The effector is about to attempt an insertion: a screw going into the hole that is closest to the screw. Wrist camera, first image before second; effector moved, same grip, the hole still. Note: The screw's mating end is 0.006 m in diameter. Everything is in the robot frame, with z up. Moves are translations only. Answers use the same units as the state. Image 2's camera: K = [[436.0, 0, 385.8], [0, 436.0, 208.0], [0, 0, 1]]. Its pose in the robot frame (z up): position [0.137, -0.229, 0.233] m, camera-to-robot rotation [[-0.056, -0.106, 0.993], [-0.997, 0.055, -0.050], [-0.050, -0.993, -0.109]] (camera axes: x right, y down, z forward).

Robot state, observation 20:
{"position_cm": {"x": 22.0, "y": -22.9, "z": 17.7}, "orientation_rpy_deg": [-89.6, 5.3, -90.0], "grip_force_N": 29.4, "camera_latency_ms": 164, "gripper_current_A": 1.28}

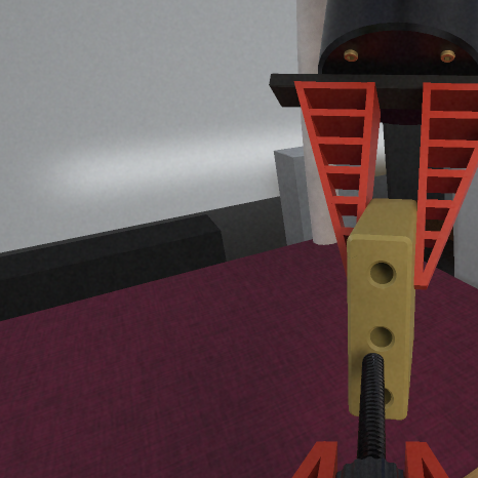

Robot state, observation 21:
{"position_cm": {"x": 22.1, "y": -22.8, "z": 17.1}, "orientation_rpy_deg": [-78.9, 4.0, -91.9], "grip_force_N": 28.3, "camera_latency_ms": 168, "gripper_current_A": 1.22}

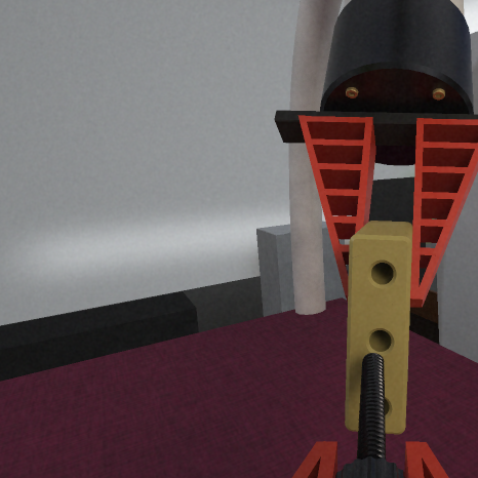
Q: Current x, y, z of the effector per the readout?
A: {"x": 22.1, "y": -22.8, "z": 17.1}

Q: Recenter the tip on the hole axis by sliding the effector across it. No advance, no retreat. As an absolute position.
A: {"x": 22.1, "y": -22.9, "z": 17.4}
